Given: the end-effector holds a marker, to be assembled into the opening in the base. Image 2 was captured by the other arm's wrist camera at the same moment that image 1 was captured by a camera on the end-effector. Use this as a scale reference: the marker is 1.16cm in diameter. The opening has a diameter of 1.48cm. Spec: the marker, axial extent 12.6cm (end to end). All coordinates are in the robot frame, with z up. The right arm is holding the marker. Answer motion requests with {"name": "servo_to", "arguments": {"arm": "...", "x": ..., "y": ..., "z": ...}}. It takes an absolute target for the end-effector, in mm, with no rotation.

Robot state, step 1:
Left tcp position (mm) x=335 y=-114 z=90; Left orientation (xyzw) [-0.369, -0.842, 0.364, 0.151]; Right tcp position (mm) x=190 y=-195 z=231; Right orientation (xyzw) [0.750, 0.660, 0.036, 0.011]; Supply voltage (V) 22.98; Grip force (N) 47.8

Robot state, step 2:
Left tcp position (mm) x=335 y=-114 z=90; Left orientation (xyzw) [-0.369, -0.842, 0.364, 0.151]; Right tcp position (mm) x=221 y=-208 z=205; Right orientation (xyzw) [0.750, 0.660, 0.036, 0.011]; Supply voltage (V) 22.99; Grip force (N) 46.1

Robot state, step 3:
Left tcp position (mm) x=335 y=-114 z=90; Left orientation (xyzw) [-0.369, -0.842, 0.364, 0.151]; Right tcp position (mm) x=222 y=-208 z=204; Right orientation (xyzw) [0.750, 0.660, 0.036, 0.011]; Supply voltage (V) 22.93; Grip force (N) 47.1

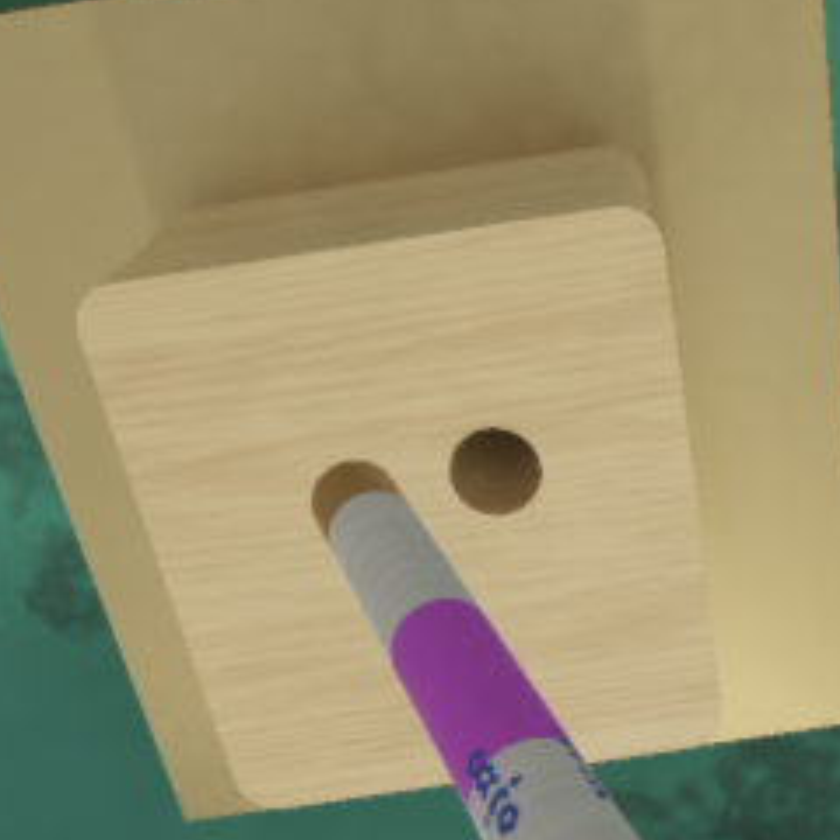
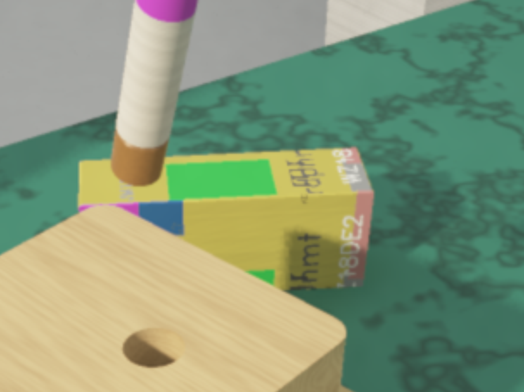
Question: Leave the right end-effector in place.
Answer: {"name": "servo_to", "arguments": {"arm": "right", "x": 222, "y": -208, "z": 204}}
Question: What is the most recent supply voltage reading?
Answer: 22.93 V
